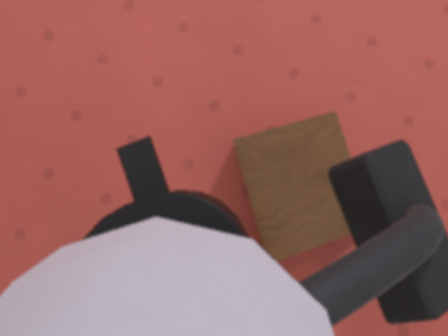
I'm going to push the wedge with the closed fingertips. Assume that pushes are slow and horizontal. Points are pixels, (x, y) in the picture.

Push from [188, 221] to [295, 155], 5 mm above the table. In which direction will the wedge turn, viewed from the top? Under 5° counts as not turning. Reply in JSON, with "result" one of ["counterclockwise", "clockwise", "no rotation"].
{"result": "clockwise"}
